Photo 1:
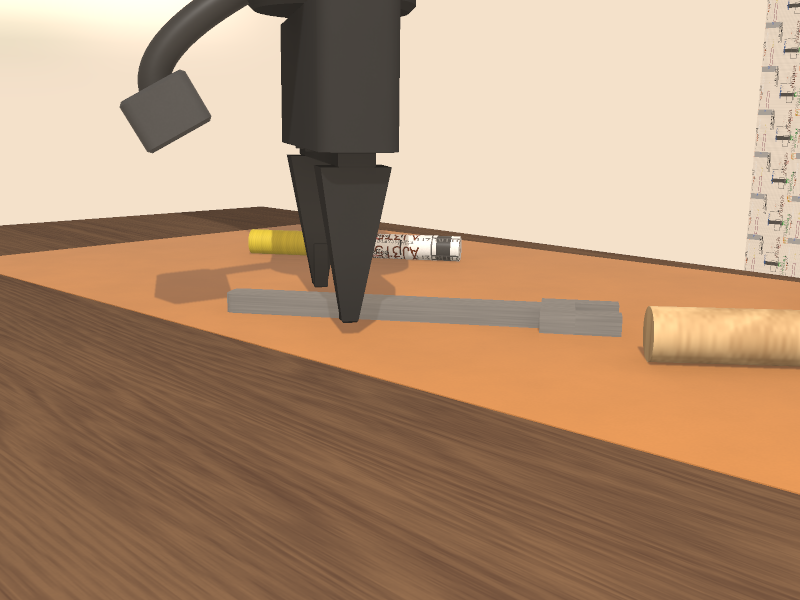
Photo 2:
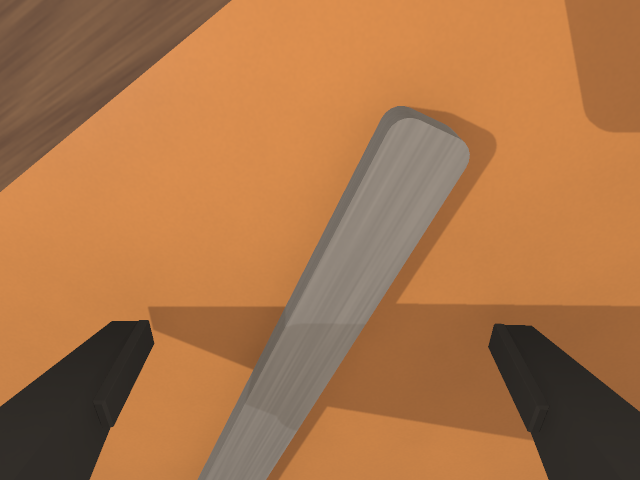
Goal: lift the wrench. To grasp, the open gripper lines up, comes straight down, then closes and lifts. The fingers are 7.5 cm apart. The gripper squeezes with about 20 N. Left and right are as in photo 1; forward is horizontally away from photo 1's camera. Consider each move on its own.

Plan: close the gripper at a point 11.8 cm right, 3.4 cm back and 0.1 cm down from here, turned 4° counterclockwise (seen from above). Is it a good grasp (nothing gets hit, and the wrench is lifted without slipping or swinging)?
No.

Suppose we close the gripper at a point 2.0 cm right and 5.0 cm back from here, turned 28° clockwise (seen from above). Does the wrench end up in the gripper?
No.

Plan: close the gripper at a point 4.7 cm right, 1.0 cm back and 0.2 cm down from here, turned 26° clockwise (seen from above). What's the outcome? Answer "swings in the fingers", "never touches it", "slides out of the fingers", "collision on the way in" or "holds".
holds

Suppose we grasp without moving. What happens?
It swings in the fingers, since they grip too far from its center of mass.

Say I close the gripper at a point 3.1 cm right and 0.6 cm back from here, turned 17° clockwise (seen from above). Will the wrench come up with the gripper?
Yes

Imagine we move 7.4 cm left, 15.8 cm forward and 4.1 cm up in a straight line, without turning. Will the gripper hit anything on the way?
No

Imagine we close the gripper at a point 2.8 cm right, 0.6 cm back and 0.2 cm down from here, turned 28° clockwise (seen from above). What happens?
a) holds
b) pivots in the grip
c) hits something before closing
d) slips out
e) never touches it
a

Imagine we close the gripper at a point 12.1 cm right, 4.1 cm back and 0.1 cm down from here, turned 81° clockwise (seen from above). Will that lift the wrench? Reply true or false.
false

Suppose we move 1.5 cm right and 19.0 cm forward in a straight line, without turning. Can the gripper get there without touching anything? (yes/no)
no

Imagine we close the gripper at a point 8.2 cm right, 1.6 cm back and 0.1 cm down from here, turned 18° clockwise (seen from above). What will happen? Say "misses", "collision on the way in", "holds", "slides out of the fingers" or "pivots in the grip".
holds
